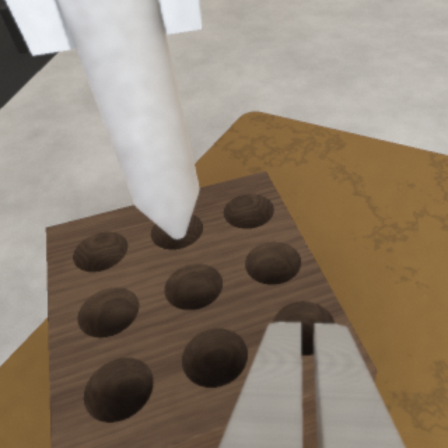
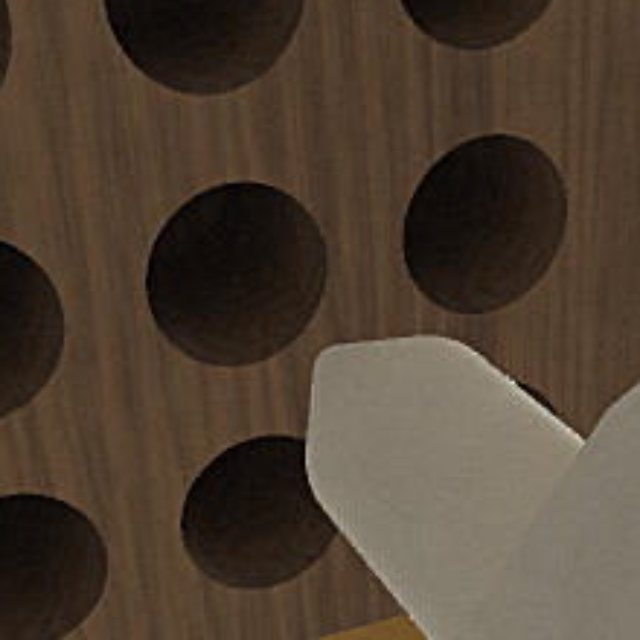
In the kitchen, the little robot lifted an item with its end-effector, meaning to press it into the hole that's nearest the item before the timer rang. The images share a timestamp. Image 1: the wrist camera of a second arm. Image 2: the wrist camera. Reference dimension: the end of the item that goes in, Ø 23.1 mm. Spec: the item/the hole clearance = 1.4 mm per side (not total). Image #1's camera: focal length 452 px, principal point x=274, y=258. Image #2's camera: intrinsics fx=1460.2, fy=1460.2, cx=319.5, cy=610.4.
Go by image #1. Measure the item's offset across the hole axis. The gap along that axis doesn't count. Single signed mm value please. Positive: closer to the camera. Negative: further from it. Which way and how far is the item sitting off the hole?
1.1
